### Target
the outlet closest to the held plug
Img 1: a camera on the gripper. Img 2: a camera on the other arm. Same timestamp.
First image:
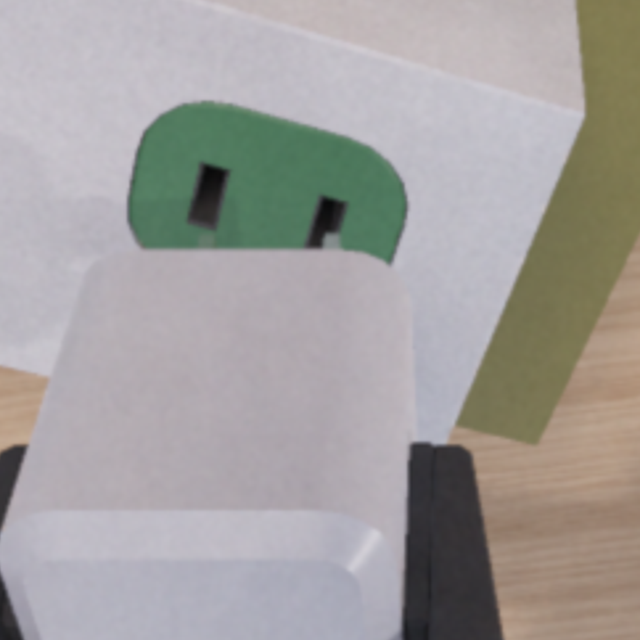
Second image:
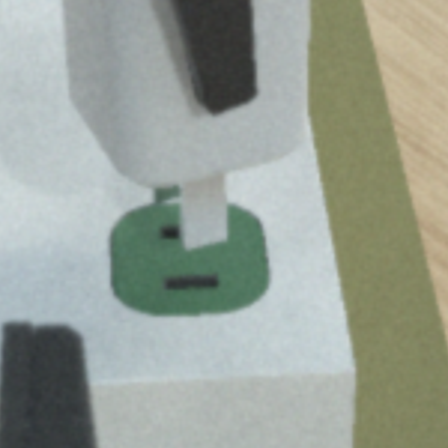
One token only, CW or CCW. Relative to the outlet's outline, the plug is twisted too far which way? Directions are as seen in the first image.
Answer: CCW
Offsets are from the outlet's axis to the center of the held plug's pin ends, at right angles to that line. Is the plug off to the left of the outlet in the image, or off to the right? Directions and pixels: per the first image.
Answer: It's off to the right.
